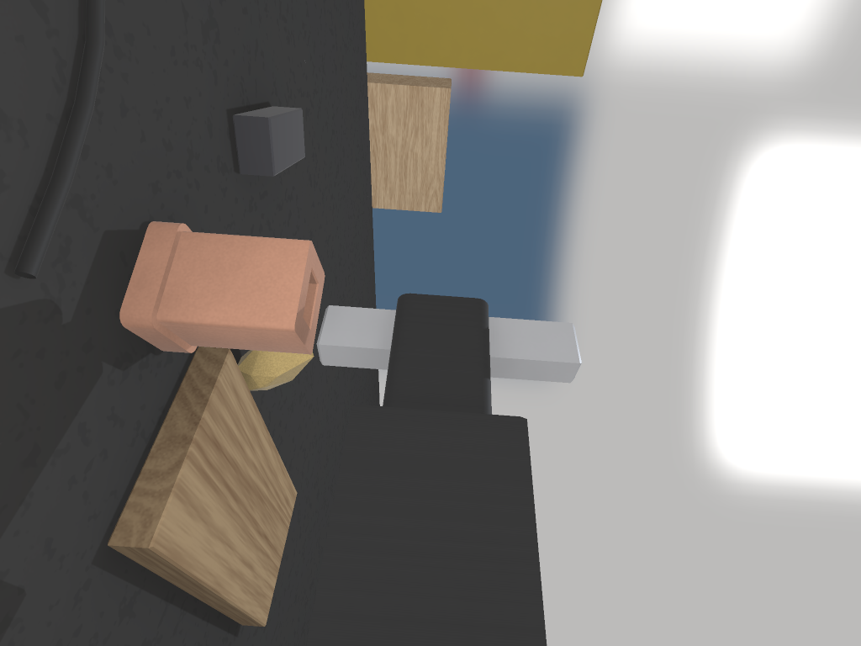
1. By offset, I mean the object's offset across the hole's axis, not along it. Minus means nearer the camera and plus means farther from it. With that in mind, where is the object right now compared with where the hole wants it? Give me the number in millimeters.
-4.4 mm
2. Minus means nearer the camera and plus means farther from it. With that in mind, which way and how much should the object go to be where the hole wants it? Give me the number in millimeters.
+4.4 mm
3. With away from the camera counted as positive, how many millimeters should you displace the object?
4.4 mm
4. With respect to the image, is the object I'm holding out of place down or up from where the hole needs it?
down
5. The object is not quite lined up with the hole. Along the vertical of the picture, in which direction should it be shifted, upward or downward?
Upward
